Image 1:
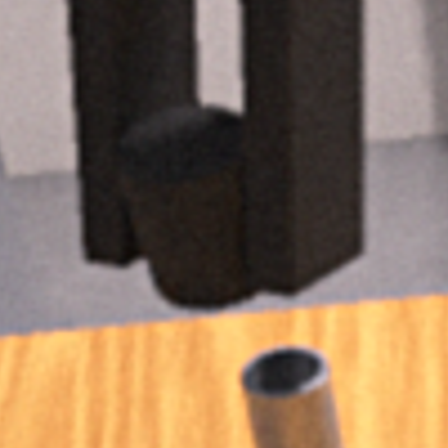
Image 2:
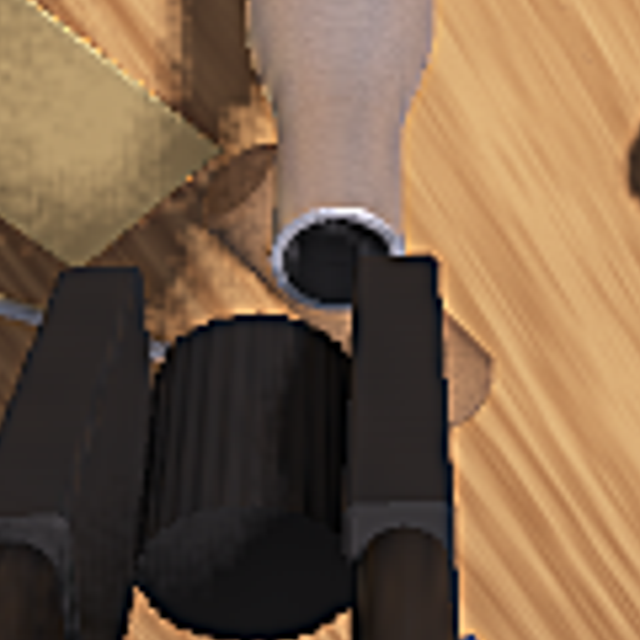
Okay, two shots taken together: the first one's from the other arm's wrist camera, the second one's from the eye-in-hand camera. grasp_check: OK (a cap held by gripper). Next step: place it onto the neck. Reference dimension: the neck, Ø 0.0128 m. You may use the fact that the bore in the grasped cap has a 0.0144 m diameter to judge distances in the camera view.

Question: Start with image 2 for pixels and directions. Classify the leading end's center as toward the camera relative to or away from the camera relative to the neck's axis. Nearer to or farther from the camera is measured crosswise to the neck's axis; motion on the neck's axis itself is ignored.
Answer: Away
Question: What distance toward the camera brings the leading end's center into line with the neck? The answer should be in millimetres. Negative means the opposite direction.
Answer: 1.3
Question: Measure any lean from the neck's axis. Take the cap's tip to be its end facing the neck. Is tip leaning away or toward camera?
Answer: toward
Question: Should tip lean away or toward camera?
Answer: away
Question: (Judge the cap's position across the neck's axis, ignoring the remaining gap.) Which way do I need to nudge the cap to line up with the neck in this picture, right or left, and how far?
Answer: Right, 6.9 mm
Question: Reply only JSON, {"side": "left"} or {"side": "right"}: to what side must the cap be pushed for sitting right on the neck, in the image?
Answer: {"side": "right"}
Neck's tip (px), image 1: (284, 369)
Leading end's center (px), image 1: (218, 269)
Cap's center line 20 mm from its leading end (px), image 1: (185, 148)
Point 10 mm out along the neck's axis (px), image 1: (272, 310)
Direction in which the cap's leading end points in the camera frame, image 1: [0.11, 0.71, 0.69]
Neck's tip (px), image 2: (337, 262)
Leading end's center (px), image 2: (257, 385)
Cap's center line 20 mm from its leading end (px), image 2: (249, 570)
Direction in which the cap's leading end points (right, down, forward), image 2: [-0.01, -0.64, 0.77]
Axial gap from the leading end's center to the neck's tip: 15.8 mm
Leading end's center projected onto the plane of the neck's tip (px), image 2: (264, 271)
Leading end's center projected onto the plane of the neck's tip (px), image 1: (238, 364)
